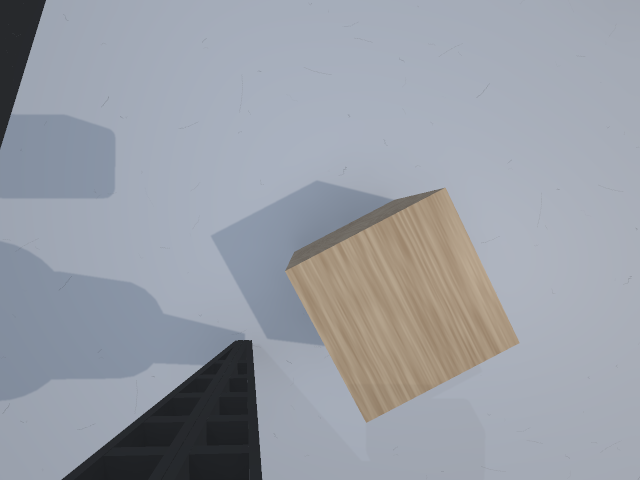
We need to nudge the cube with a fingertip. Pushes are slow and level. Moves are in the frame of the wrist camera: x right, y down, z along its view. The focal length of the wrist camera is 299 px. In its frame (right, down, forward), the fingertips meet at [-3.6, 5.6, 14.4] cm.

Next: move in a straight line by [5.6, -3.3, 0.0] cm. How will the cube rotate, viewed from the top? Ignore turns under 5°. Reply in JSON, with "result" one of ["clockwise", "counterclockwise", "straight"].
{"result": "straight"}

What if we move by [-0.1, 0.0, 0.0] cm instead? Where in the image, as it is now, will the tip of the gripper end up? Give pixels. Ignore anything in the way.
[241, 357]

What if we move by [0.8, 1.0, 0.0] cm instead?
[259, 377]

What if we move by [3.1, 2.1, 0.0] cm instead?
[309, 401]
